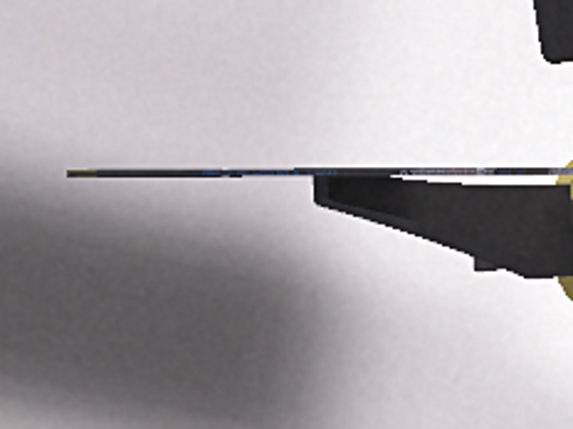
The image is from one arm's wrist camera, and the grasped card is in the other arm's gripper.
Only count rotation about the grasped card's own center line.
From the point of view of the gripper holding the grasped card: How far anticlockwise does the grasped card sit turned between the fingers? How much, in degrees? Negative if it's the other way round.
7
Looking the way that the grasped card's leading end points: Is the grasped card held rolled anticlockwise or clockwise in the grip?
Anticlockwise
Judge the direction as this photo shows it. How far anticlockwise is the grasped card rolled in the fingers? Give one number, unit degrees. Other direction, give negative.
-7
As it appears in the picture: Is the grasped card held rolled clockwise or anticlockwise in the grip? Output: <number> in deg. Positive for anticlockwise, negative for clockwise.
-7
